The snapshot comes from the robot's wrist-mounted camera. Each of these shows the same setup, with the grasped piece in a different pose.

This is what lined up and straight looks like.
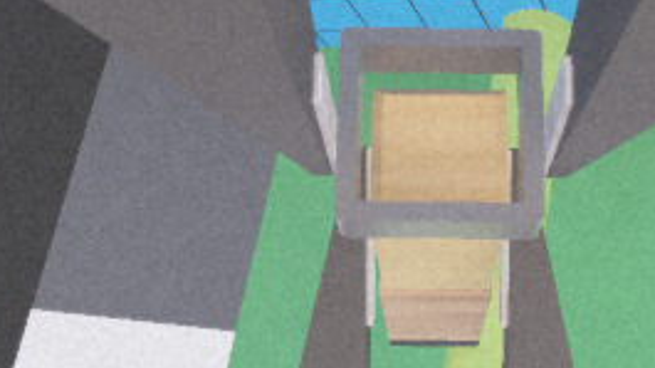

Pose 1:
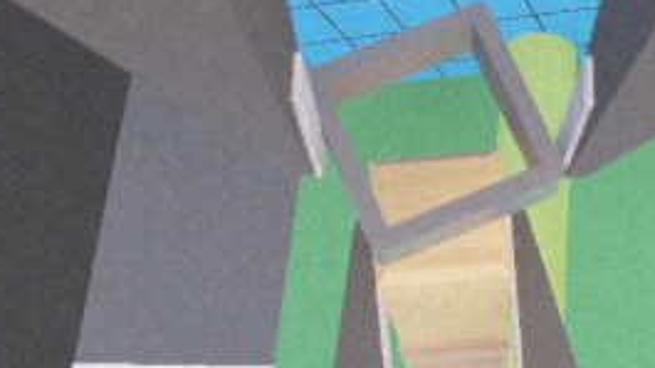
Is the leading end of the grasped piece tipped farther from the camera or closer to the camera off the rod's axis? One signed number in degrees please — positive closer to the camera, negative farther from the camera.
-1
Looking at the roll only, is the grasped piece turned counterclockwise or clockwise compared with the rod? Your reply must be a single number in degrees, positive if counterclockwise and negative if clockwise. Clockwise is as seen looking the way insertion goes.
19

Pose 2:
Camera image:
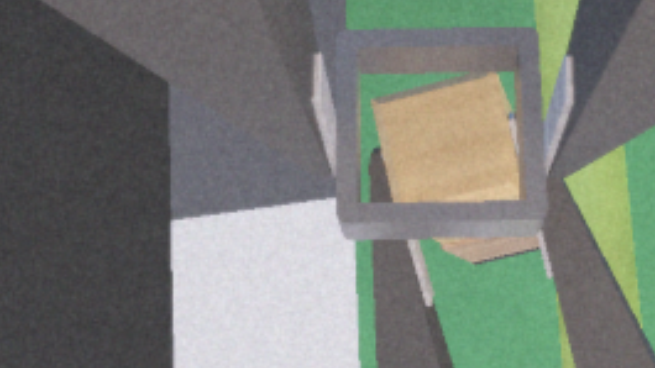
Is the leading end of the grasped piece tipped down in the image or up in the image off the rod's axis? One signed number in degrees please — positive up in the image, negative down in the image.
-11
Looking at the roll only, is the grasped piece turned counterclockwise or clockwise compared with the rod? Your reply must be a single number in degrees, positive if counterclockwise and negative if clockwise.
-11
